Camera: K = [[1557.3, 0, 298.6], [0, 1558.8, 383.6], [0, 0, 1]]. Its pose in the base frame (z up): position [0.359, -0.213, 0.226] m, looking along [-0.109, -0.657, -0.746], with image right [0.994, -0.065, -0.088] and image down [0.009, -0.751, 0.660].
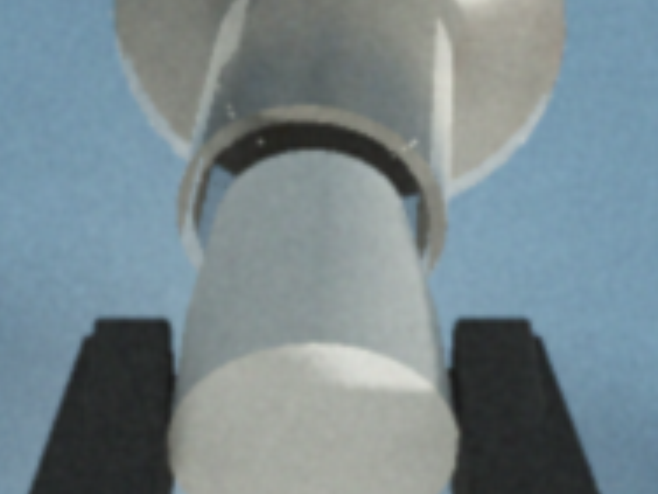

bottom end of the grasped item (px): (310,229)
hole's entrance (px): (310,223)
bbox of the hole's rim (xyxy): [193, 121, 429, 315]
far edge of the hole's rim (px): (298,314)
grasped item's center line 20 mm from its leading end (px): (312,407)
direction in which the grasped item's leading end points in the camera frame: [0.00, -0.70, 0.72]
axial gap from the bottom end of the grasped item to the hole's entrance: 0.40 cm
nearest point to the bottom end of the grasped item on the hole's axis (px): (306,252)
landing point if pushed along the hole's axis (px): (314,200)
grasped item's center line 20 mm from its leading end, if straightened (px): (287,396)

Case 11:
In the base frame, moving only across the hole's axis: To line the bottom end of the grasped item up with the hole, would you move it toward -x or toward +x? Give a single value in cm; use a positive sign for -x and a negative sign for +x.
0.05

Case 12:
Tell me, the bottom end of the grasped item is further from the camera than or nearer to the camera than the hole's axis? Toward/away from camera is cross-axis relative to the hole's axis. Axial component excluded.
nearer

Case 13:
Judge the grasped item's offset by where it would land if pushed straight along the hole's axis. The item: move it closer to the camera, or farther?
Farther

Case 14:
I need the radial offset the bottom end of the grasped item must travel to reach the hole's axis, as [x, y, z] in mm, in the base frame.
[-0.5, -2.3, 0.0]

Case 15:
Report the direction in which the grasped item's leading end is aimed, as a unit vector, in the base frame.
[-0.08, 0.05, -0.99]

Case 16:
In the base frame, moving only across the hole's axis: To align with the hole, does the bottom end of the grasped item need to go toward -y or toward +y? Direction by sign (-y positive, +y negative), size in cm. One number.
0.23

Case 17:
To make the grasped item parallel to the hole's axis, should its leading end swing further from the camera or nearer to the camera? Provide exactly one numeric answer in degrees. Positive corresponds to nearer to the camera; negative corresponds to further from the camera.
-2

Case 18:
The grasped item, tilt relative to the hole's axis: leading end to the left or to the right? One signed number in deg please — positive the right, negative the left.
-5

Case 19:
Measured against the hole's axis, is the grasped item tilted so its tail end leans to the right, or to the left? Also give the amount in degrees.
right, 5°
